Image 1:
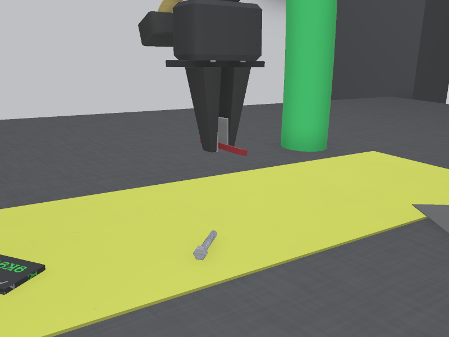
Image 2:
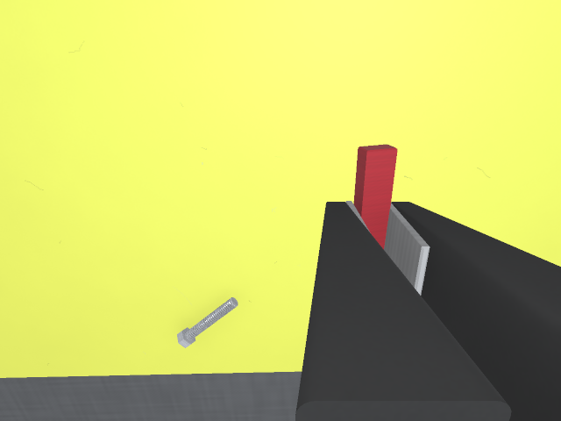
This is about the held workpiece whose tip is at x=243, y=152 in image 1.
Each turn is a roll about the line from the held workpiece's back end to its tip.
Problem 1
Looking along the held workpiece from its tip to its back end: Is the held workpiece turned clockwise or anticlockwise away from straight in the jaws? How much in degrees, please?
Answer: clockwise, 14.5 deg
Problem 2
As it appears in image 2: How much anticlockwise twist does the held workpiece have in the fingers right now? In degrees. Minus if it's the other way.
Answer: +14.5
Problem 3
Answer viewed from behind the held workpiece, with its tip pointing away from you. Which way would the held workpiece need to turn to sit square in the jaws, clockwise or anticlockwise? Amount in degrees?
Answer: clockwise, 14.5 deg
